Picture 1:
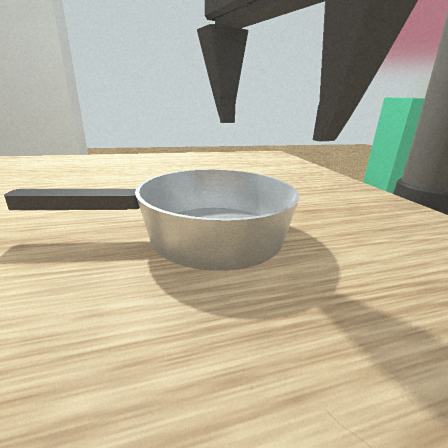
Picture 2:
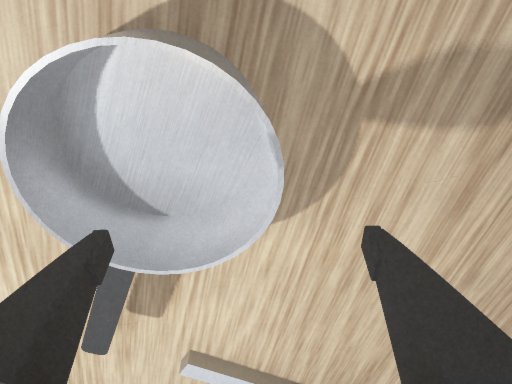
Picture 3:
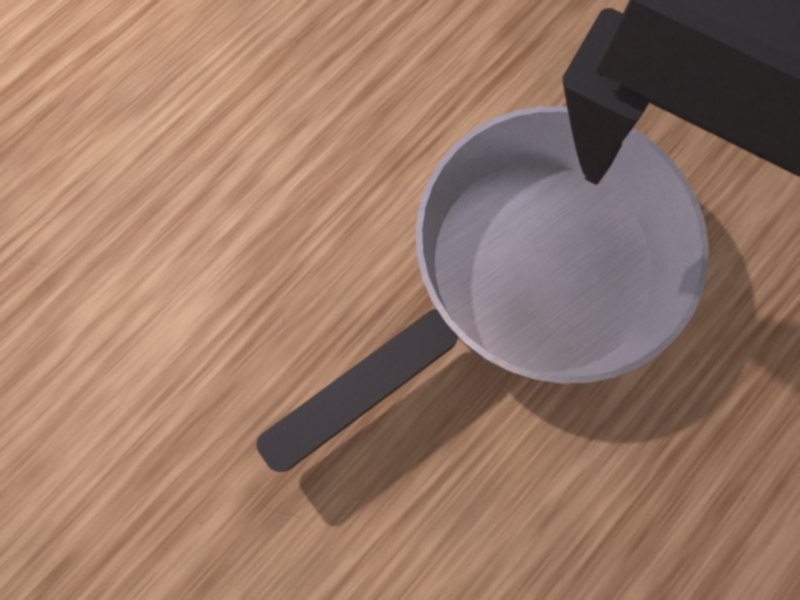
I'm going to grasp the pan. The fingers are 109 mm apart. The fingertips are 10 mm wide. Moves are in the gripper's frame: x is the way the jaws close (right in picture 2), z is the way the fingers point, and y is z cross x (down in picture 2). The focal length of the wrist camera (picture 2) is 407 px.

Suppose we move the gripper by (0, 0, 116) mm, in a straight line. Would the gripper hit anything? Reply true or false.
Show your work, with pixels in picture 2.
Path of the gripper's tip: (236, 238) to (242, 119)
Height above the table: 112 mm to -4 mm
After 108 mm, a finger hits the pan at (147, 118).
Answer: true
